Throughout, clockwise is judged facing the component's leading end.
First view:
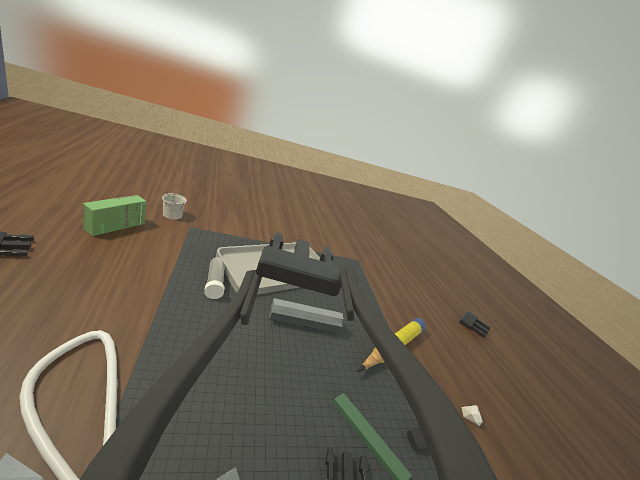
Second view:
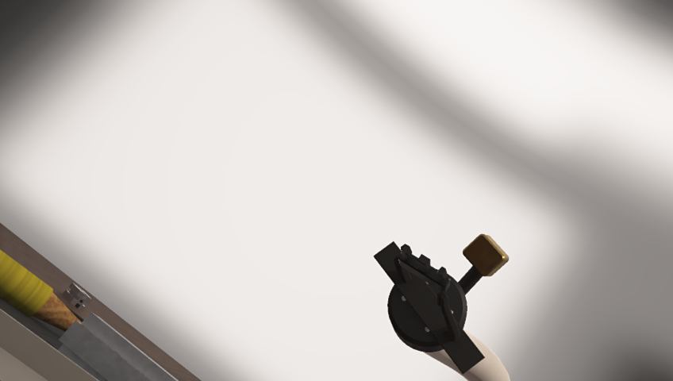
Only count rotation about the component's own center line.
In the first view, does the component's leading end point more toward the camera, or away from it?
Away
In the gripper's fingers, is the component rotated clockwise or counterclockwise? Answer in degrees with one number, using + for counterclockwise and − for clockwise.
20
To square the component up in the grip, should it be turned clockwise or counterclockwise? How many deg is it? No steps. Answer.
20° clockwise
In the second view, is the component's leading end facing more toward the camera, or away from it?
Toward
